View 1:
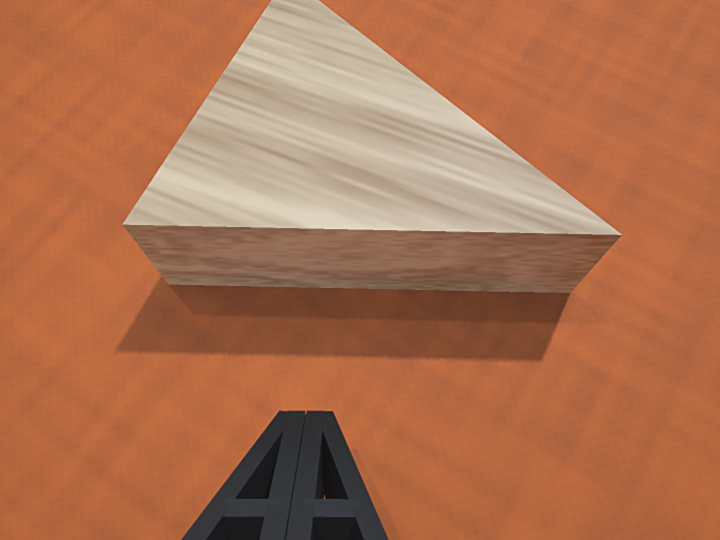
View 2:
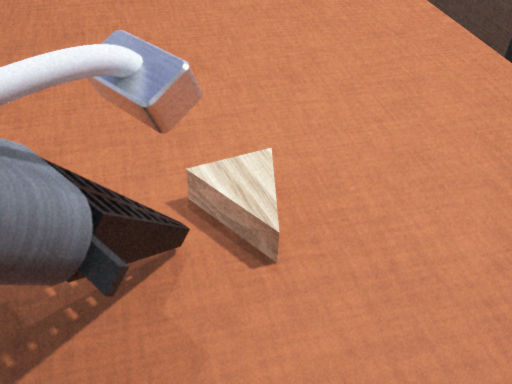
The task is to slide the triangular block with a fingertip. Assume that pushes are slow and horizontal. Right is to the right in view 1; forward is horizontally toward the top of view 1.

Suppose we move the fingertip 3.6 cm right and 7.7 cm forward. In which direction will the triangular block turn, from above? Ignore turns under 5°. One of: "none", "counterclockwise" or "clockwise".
counterclockwise

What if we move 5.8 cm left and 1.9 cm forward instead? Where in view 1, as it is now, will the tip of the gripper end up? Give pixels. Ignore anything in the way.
(25, 343)

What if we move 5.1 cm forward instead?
(315, 208)

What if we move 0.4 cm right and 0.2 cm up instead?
(329, 439)
